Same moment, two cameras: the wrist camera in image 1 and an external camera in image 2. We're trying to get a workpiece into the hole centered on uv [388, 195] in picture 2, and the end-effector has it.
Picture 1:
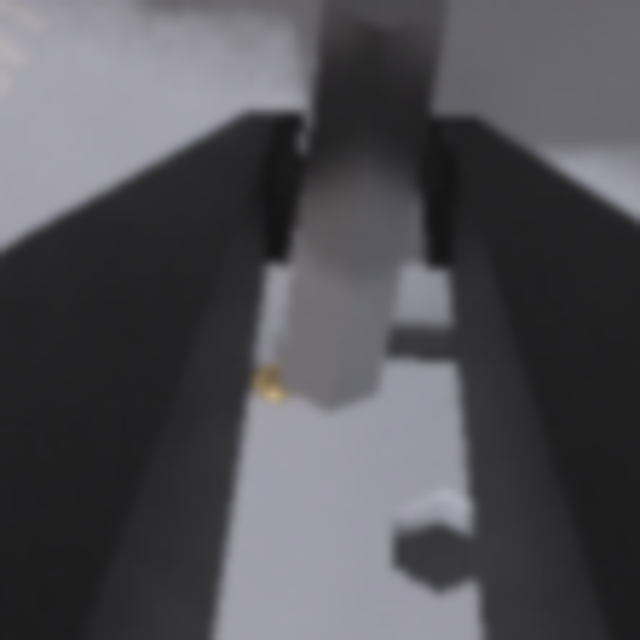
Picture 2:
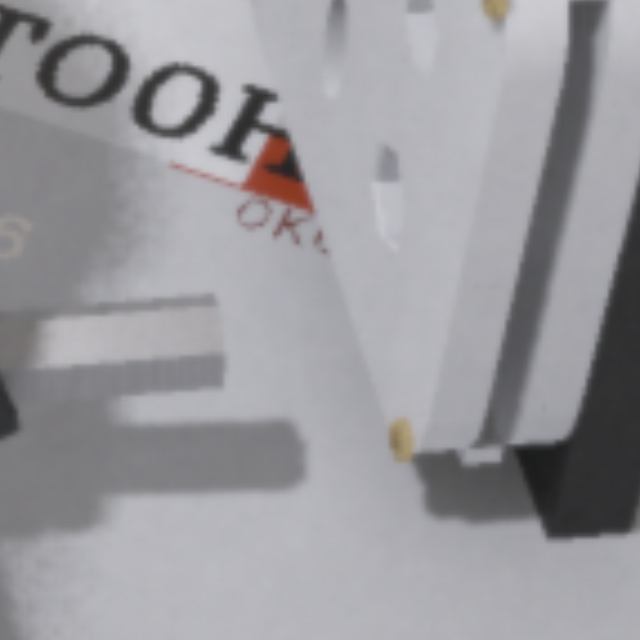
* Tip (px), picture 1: (329, 370)
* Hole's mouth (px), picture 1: (443, 542)
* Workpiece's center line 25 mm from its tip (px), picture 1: (352, 220)
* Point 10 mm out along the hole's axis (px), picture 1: (448, 507)
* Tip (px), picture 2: (219, 340)
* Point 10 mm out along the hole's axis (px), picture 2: (313, 201)
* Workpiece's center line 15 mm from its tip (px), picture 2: (103, 350)
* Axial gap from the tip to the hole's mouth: 25 mm
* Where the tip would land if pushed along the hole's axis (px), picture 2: (405, 326)
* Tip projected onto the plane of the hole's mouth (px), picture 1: (329, 472)

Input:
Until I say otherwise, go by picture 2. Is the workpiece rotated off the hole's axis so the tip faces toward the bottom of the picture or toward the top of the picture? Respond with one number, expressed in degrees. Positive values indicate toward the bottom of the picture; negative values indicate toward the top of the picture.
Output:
0

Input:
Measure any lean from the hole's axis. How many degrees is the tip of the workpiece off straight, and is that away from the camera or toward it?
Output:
8°, toward the camera

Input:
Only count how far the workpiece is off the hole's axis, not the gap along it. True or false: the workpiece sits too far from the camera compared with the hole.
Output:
False

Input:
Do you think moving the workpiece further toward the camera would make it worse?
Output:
Yes

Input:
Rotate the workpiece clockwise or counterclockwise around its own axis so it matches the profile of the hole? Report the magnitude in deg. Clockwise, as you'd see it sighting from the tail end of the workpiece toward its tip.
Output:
3° clockwise

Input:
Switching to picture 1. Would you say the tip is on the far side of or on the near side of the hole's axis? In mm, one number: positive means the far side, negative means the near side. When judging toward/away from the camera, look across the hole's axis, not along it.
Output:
9

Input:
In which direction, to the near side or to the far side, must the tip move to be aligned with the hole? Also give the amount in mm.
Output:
9 mm to the near side
